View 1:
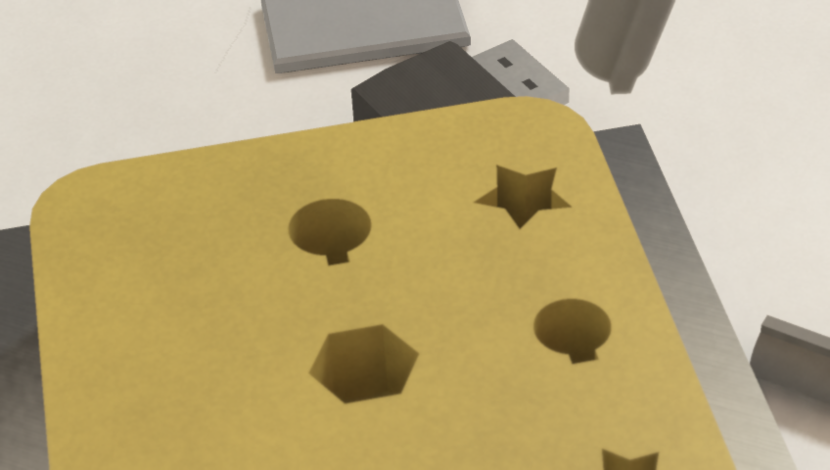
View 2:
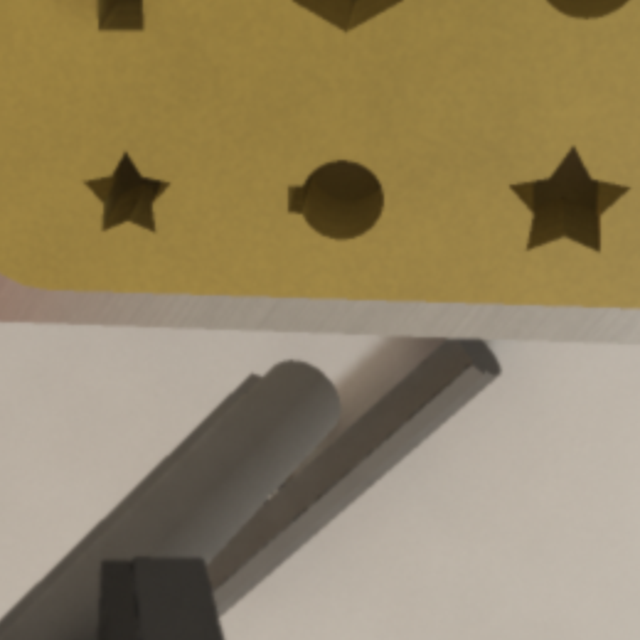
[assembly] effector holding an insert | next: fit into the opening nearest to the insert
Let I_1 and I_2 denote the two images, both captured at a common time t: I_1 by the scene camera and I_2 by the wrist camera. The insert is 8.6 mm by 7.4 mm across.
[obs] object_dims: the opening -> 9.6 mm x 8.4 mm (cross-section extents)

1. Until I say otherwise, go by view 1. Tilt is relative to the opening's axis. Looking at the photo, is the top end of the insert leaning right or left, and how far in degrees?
Right, 10°
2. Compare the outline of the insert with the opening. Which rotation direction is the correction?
Counterclockwise
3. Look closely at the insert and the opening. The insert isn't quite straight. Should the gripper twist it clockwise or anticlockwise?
anticlockwise
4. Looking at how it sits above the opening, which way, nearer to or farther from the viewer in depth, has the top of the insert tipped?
Toward the viewer
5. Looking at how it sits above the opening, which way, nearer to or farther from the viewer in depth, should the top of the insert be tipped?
Away from the viewer
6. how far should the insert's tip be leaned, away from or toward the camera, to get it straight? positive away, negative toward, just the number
-19°
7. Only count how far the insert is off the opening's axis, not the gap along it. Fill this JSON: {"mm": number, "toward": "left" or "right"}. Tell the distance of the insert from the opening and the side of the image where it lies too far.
{"mm": 3, "toward": "right"}
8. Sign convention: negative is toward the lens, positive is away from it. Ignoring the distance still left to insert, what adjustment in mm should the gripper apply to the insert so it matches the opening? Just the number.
-1
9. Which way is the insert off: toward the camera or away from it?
Away from the camera, 1 mm.
